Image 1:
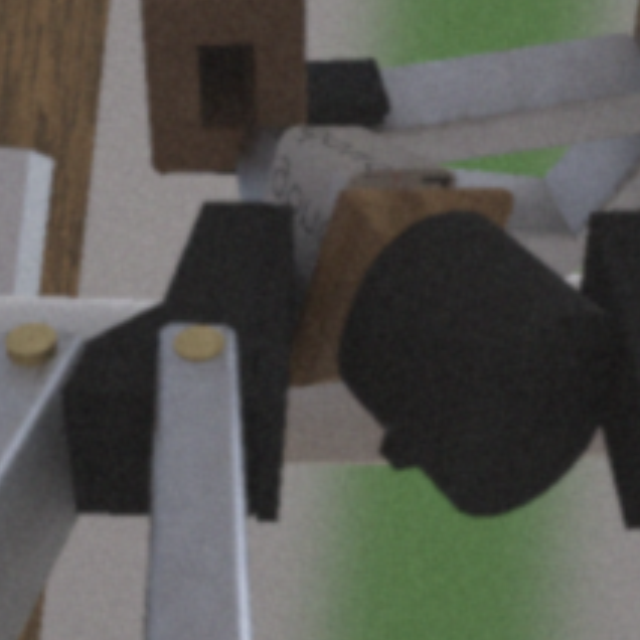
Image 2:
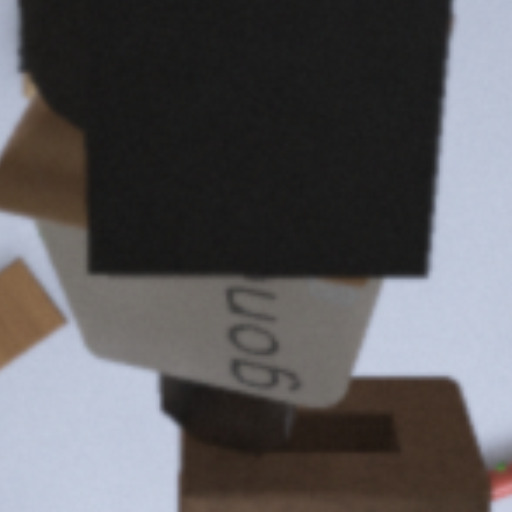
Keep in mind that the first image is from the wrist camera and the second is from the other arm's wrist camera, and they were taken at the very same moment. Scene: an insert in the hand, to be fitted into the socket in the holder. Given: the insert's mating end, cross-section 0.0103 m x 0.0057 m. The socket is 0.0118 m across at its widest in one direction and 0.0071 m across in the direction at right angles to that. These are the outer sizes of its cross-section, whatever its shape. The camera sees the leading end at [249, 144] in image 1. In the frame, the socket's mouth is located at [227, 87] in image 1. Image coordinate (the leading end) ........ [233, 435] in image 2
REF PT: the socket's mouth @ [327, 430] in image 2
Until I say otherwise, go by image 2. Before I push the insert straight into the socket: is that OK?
No. Tilt the insert's tail end 23 degrees away from the camera, pivoting on its leading end. Twist it 18 degrees counterclockwise, as seen from its tail end. Shift the insert 7.9 mm right and 3.1 mm away from the camera. Then slide it straight in.

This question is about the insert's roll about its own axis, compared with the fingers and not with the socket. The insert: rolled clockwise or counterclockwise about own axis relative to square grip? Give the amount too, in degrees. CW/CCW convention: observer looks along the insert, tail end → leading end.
18 degrees clockwise

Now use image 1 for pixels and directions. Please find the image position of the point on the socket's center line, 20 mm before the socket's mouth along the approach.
[242, 168]

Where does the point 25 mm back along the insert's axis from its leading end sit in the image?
[352, 241]

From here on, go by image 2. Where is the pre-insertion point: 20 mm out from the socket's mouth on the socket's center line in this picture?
[339, 205]

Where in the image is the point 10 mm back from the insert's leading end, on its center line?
[232, 357]

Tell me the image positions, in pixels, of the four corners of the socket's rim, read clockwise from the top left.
[257, 409], [392, 409], [402, 451], [259, 451]

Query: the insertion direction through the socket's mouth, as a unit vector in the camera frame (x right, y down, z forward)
[0.00, 0.84, 0.54]

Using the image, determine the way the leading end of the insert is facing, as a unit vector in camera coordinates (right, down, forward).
[0.03, 0.56, 0.83]

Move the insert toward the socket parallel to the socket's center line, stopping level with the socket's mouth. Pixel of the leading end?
[233, 445]

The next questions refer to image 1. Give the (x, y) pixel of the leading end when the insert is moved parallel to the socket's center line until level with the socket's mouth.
[249, 140]

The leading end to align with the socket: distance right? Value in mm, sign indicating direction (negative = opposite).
-1.5

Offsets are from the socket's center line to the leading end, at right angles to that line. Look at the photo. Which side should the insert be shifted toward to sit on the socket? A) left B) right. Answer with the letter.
A
